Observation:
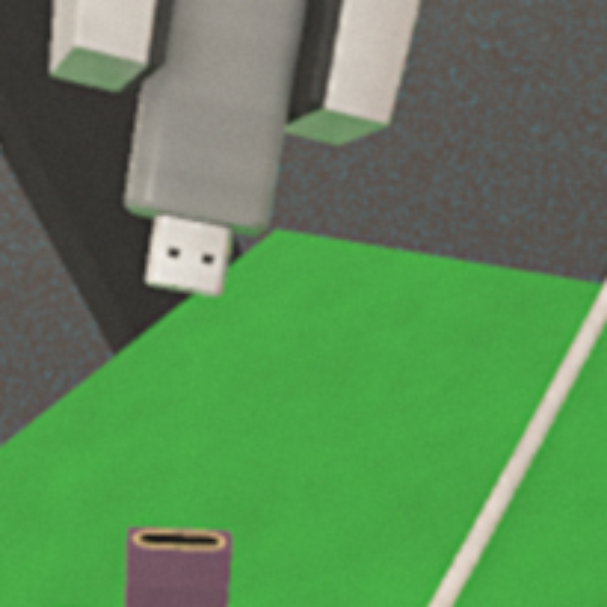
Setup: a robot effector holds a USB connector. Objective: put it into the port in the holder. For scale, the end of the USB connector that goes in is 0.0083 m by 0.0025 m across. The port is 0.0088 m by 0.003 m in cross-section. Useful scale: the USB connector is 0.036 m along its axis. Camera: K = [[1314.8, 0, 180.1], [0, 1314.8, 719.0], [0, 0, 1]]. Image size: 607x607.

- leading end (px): [184, 289]
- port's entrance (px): [179, 540]
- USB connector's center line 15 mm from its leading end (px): [208, 140]
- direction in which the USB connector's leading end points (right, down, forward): [-0.17, 0.96, 0.22]
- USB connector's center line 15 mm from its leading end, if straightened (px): [190, 137]
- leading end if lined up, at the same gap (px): [188, 326]
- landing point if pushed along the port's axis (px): [176, 491]
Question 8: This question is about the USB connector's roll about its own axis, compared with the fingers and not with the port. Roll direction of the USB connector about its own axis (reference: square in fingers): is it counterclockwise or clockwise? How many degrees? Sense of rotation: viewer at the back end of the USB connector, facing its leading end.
10° clockwise
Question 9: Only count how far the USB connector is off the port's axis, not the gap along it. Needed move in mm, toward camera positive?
12 mm
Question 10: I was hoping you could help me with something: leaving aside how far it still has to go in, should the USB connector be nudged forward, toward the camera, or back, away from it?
forward
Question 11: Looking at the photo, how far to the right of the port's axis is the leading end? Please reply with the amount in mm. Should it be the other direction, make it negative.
-1
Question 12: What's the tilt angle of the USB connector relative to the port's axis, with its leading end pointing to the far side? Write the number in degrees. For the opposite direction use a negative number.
-21
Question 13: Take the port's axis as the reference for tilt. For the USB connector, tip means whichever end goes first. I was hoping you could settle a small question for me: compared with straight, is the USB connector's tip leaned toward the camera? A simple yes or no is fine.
Yes
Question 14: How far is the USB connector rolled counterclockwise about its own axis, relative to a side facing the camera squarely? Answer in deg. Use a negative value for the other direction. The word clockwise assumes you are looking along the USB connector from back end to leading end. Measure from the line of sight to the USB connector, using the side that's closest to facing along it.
4
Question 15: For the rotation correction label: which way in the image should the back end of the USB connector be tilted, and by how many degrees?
Left, 7°
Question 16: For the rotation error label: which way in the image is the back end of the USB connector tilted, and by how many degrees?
Right, 7°
